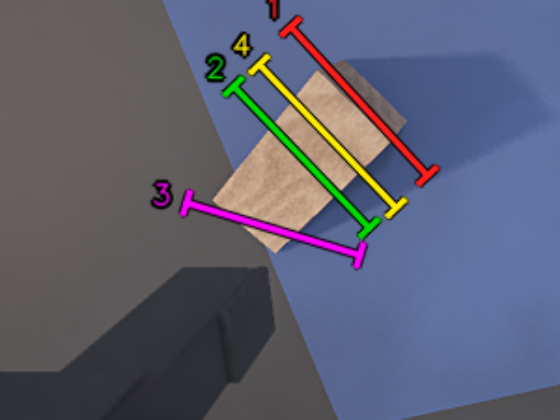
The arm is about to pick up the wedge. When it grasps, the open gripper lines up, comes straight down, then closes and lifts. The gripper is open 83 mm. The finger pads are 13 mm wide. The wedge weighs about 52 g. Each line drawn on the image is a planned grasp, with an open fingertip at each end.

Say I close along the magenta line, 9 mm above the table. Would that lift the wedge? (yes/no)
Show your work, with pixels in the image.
Open fingertips: (186, 202) and (359, 255)
Way in: clear.
The fingers overlap it by 5 mm from their tips.
They meet a corner or a slope.
That's too steep for friction to hold.
Answer: no
